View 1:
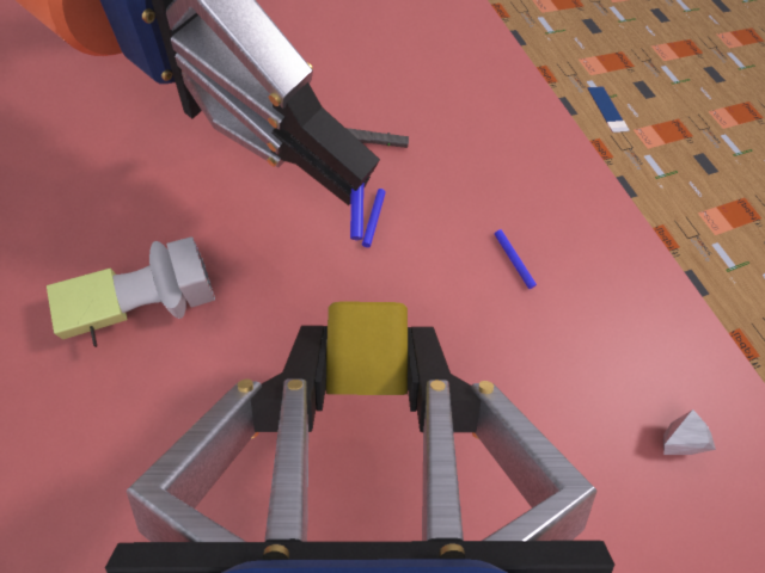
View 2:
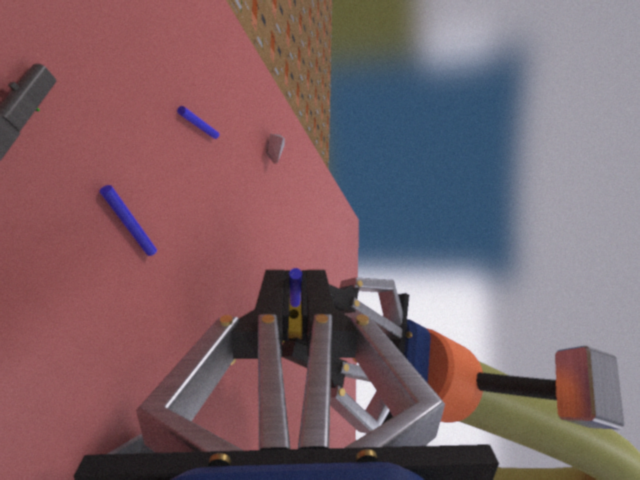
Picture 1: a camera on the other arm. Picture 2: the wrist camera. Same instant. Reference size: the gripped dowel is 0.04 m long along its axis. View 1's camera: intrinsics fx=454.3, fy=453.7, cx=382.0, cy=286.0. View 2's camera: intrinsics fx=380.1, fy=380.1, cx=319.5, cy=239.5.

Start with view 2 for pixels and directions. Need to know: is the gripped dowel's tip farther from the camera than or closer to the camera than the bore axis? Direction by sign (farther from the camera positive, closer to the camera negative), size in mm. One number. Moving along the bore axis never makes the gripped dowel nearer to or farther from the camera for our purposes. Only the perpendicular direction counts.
-2.1
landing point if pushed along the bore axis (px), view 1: (355, 309)
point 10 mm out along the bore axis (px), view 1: (360, 285)
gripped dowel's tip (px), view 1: (356, 238)
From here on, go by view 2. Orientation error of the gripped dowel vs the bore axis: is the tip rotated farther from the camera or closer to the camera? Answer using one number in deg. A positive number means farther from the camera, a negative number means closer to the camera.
0
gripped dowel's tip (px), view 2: (295, 302)
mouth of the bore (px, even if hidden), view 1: (360, 309)
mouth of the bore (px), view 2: (293, 314)
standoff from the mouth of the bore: 29.5 mm
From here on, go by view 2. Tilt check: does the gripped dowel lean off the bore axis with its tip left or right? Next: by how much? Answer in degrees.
0 degrees
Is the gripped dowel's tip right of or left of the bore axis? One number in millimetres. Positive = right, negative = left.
0.6
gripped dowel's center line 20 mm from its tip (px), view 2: (295, 289)
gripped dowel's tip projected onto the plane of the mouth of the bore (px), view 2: (294, 317)
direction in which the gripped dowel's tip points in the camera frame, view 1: [-0.01, 0.98, -0.20]
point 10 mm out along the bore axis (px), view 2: (293, 309)
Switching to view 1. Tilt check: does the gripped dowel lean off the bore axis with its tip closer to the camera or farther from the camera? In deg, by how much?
0 degrees
